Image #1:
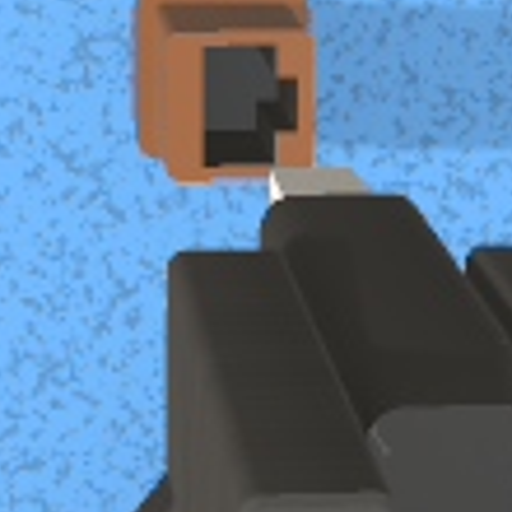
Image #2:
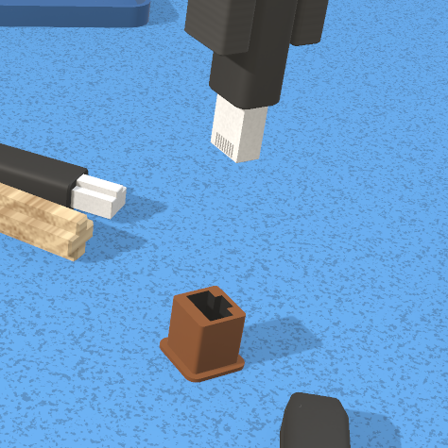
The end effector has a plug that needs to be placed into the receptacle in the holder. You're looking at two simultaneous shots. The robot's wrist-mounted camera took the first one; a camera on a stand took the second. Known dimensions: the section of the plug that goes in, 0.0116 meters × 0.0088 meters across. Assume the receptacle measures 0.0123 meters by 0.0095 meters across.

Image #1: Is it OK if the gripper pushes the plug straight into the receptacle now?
Yes. It's lined up and straight, so guide it straight in.

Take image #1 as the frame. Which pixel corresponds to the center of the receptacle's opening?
[239, 106]

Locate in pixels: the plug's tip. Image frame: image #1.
[309, 237]

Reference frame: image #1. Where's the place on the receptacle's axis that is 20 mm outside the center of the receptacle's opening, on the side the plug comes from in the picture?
[265, 155]

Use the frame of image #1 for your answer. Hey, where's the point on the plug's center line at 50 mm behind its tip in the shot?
[430, 475]

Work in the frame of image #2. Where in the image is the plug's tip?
[234, 151]

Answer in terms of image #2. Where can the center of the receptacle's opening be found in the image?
[209, 305]

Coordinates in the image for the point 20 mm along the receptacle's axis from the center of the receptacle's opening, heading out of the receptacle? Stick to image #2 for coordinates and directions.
[219, 242]

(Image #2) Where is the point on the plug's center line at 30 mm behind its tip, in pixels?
[252, 34]

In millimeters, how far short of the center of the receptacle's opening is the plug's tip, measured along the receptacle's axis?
46.7 mm

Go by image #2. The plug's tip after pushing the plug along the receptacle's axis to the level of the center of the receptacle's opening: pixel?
[209, 305]

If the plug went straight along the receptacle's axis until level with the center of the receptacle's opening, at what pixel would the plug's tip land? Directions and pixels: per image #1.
[239, 106]
